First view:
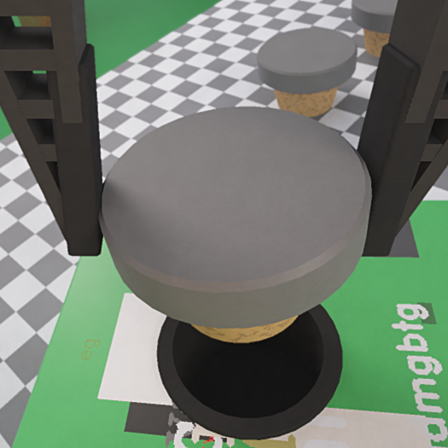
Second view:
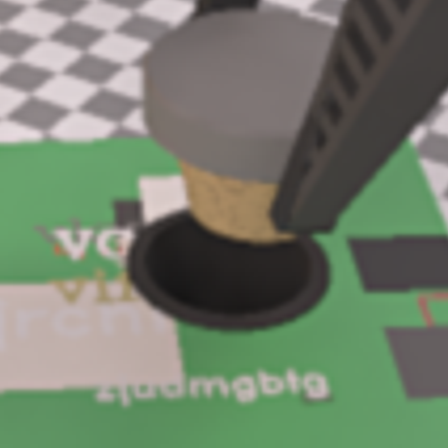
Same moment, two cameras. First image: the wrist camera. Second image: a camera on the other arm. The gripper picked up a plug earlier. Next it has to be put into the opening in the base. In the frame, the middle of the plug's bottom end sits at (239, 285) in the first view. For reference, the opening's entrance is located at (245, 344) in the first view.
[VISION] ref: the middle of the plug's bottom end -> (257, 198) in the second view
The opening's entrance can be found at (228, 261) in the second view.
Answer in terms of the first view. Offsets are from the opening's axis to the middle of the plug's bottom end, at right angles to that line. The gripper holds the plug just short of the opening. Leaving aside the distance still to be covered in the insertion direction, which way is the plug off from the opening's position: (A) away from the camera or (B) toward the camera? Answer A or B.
A
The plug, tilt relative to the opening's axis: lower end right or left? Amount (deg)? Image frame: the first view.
0°
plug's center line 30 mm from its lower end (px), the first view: (226, 181)
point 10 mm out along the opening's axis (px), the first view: (242, 319)
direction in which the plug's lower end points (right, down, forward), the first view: [0.19, 0.72, 0.66]
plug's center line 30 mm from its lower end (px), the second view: (266, 69)
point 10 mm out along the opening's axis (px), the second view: (230, 222)
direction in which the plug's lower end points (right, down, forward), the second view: [0.00, 0.87, 0.50]
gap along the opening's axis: 15.3 mm
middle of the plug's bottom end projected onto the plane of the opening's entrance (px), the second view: (252, 259)
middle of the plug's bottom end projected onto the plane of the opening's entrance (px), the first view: (244, 324)
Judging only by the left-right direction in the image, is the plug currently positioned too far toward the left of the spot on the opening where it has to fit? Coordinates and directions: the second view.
No
